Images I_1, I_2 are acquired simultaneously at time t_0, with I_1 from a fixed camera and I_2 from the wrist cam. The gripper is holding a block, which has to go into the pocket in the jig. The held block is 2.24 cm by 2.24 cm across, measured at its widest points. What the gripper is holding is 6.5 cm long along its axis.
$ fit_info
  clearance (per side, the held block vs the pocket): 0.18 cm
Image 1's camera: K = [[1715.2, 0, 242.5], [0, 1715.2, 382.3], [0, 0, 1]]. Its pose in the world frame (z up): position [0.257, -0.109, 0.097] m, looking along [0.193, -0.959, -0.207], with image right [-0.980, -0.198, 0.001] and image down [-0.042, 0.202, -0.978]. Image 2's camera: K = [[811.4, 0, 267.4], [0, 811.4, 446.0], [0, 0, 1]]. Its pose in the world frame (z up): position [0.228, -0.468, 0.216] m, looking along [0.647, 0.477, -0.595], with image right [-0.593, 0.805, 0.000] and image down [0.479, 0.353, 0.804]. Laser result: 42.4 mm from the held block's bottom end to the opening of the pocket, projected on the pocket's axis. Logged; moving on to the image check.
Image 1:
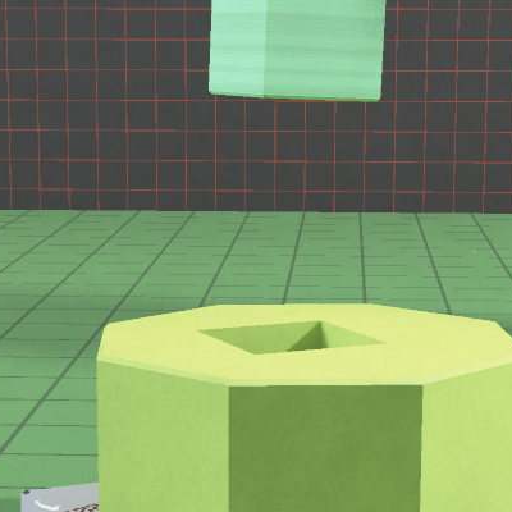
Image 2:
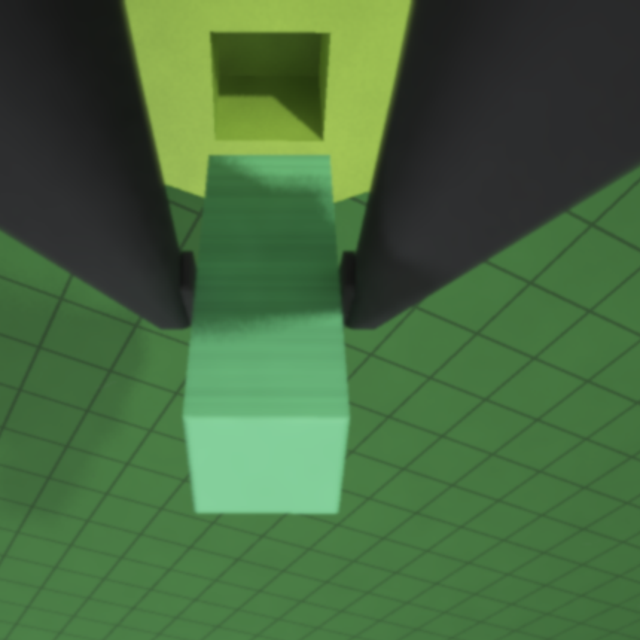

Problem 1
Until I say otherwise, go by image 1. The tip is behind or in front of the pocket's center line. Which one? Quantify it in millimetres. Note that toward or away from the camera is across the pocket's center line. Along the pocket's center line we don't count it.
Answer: behind, 0.3 mm
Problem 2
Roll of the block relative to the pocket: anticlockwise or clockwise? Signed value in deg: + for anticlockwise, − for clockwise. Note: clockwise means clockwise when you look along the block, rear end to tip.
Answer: 0
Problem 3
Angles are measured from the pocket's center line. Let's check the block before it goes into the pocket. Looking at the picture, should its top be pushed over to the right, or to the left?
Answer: Left
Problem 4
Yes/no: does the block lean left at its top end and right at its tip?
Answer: no
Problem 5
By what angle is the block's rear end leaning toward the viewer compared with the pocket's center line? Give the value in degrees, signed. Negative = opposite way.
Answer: -2
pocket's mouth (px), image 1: (289, 336)
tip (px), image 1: (292, 97)
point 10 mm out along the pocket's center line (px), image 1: (290, 281)
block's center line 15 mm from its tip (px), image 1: (296, 10)
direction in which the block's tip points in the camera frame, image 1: [-0.04, 0.98, 0.18]
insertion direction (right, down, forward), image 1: [0.00, 0.98, 0.21]
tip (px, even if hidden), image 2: (269, 205)
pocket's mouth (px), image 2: (269, 89)
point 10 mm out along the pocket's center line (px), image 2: (269, 114)
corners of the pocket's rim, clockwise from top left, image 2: (209, 31), (330, 32), (323, 141), (215, 140)
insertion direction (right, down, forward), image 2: [0.00, -0.80, 0.60]
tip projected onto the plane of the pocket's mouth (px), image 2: (269, 88)
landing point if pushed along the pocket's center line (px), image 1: (291, 336)
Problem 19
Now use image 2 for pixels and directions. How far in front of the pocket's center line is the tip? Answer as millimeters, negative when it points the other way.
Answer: 0.3
